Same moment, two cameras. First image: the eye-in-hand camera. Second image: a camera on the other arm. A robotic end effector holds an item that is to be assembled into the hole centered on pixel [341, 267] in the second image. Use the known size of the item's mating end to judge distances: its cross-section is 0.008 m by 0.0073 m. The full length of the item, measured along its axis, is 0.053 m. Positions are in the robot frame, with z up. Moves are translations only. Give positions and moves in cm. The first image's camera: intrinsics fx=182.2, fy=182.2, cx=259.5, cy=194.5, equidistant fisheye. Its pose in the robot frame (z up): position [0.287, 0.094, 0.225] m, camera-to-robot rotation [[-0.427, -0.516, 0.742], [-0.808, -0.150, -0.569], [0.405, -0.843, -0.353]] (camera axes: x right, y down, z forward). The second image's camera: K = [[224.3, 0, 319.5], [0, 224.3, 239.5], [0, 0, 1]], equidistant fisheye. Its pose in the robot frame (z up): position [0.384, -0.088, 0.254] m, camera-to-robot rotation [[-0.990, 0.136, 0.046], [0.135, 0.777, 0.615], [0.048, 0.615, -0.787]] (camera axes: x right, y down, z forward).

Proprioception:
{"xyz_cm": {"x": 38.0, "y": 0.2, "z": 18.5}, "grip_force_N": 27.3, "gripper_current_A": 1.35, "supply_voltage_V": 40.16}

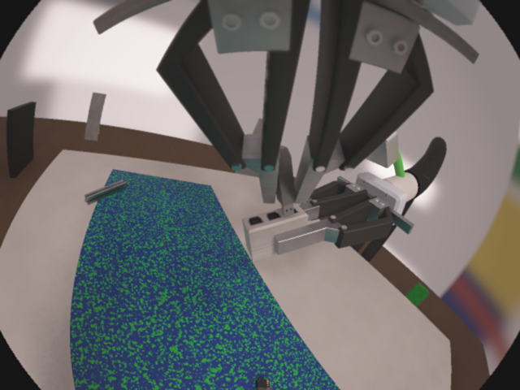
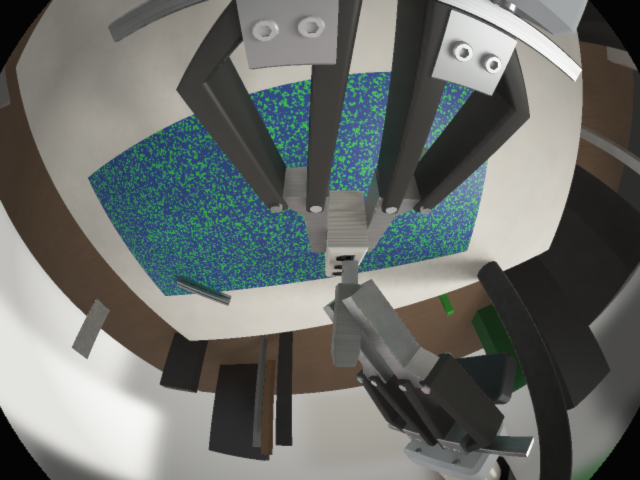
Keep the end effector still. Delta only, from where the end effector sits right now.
{"x": 0.0, "y": 0.0, "z": 0.0}
